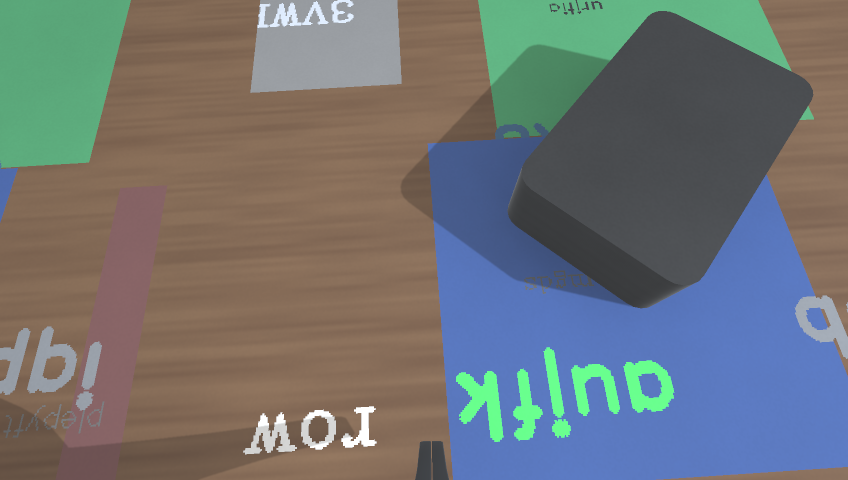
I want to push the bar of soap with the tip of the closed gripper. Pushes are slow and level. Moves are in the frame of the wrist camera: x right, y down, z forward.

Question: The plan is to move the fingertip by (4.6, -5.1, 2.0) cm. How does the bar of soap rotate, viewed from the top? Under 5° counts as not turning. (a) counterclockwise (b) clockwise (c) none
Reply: c

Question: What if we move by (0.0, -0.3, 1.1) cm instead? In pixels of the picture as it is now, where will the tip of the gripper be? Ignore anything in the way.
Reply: (431, 414)

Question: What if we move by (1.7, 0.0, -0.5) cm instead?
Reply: (513, 460)

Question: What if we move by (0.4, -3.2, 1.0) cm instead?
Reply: (448, 297)
